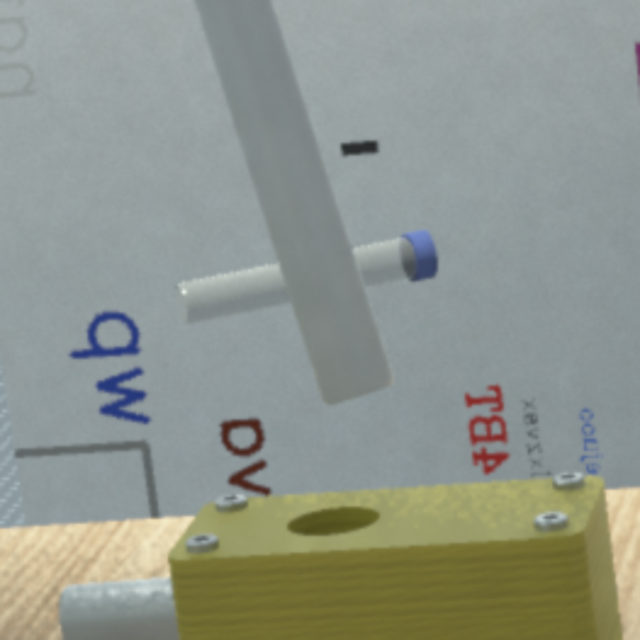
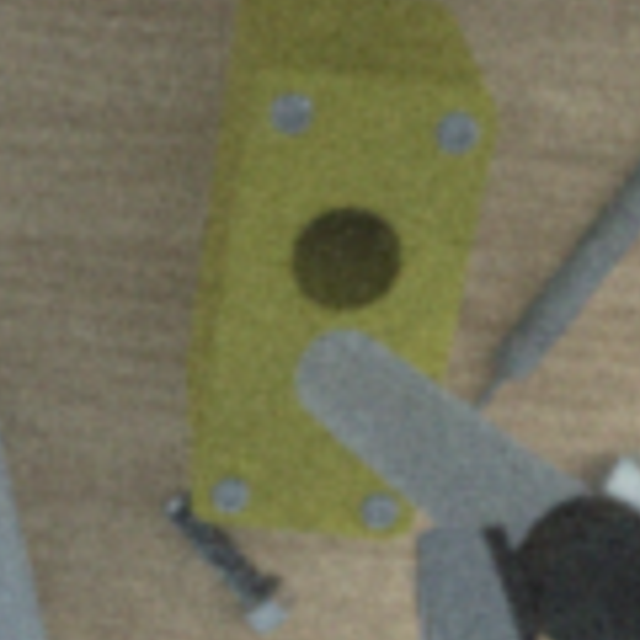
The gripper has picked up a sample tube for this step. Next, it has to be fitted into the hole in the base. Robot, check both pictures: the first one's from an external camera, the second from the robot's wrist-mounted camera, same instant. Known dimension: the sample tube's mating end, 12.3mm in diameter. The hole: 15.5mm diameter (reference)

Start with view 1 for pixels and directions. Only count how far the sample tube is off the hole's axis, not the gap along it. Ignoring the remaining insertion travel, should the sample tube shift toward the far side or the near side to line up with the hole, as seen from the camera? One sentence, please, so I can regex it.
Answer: It should shift toward the far side.
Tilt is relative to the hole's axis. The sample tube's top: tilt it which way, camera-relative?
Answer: Toward the camera.
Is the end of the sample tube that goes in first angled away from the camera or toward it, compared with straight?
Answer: toward
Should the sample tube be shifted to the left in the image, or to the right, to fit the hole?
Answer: It should be shifted to the left.
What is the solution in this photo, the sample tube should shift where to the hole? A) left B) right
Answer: A
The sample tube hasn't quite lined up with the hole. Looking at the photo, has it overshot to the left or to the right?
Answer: It has overshot to the right.
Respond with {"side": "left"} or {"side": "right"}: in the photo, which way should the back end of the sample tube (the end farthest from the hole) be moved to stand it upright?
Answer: {"side": "right"}
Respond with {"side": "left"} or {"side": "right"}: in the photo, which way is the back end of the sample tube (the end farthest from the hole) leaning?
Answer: {"side": "left"}
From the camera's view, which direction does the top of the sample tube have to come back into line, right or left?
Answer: Right
